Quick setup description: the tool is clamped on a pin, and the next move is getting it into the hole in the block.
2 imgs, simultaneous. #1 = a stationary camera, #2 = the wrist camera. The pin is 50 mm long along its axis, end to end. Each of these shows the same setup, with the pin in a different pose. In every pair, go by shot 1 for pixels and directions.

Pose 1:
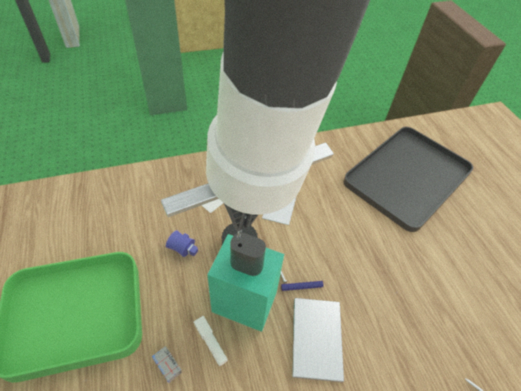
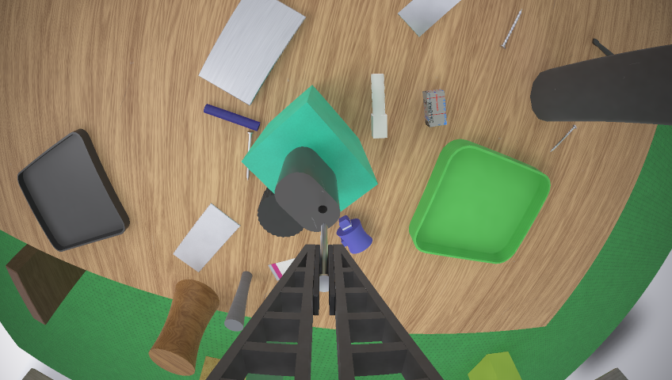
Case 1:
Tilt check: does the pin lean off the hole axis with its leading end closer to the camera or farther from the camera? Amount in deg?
farther, 8 degrees

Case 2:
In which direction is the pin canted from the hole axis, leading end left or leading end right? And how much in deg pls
left, 5 degrees

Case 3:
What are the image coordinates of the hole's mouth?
[239, 245]

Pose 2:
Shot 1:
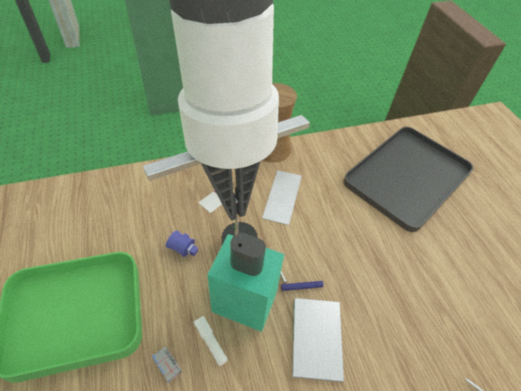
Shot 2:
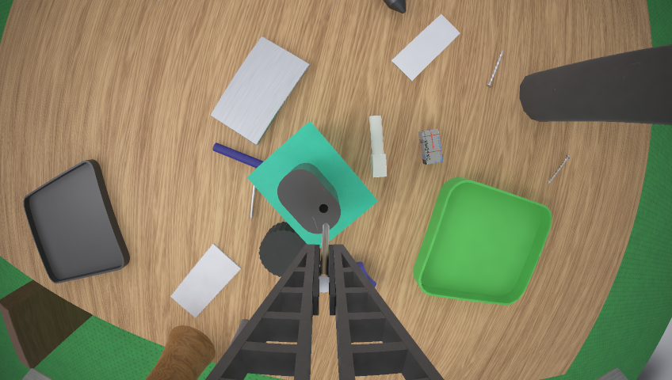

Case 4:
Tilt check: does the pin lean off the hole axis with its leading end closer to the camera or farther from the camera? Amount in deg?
closer, 7 degrees

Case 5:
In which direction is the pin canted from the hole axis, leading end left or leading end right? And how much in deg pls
right, 2 degrees

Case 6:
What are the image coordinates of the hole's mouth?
[239, 245]

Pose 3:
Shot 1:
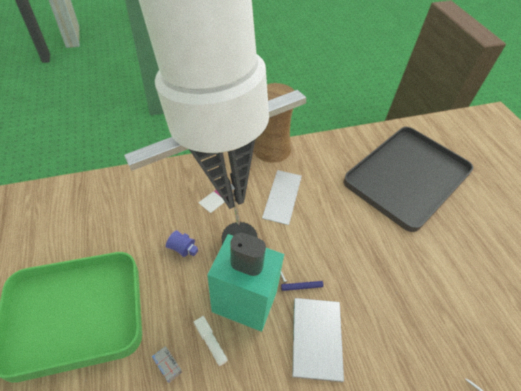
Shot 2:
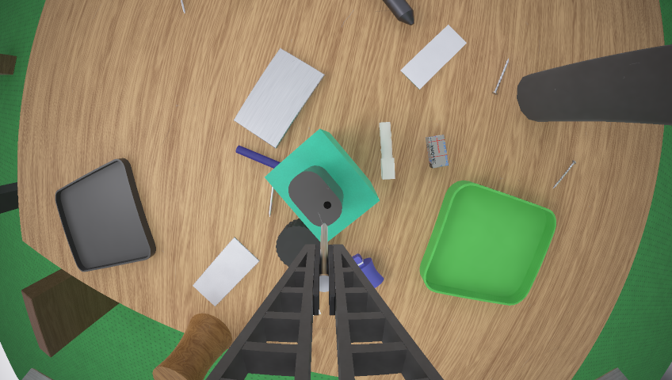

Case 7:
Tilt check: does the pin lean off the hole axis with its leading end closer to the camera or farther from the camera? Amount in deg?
closer, 4 degrees

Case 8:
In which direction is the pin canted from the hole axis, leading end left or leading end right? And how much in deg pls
right, 7 degrees

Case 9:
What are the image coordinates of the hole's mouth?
[239, 245]

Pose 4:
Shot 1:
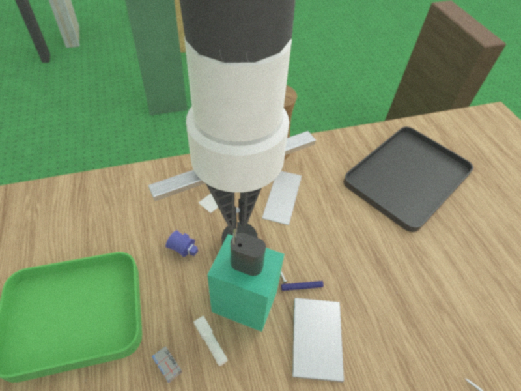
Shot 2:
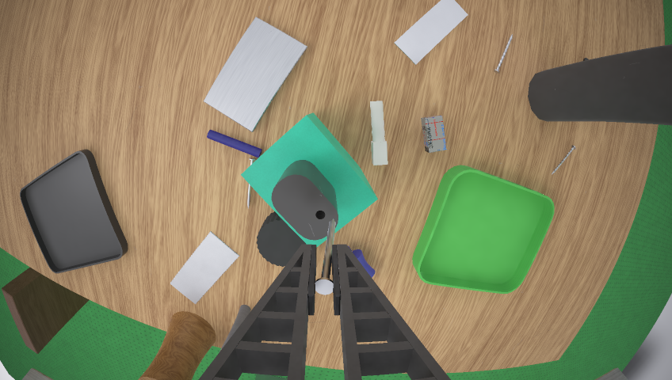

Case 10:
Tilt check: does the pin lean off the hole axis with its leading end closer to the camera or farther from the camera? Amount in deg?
closer, 6 degrees

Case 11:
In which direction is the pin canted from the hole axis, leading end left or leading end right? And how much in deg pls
left, 2 degrees

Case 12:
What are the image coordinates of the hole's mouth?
[239, 245]

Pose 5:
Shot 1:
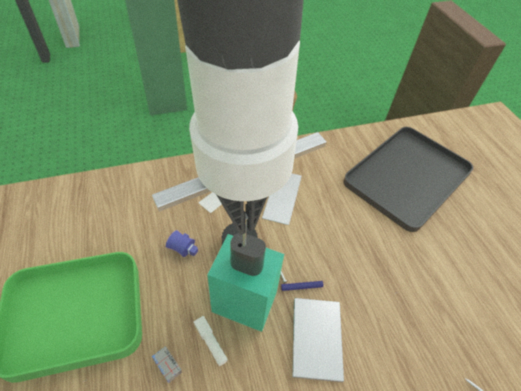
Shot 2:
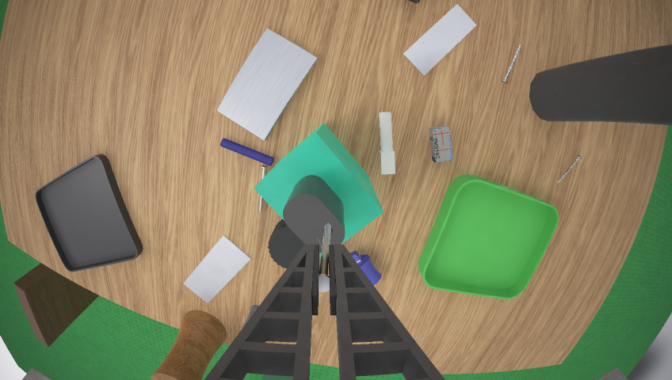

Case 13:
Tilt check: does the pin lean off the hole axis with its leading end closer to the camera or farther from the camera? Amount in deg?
0 degrees

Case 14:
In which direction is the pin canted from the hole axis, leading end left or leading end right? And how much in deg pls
0 degrees

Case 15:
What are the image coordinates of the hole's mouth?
[239, 245]

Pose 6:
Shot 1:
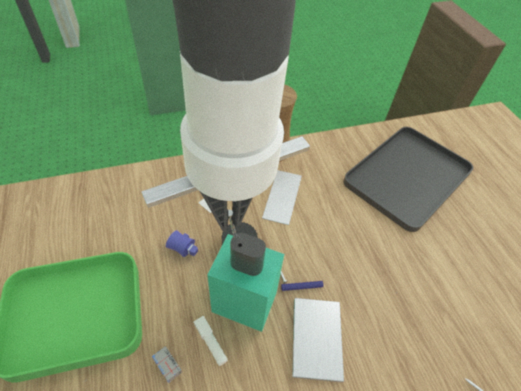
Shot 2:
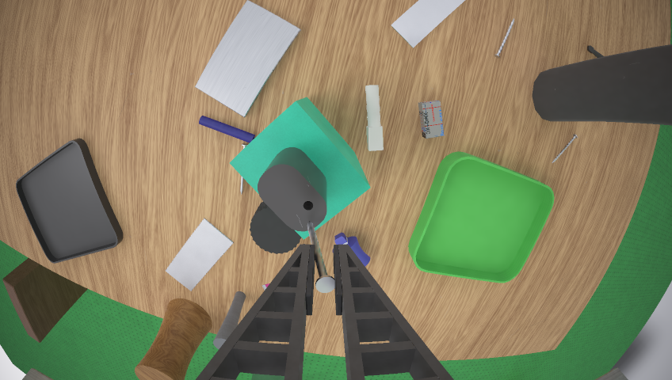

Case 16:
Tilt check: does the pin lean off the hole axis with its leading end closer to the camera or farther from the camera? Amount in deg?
farther, 5 degrees

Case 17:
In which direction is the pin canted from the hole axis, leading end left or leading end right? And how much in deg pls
right, 7 degrees

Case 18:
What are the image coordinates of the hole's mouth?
[239, 245]
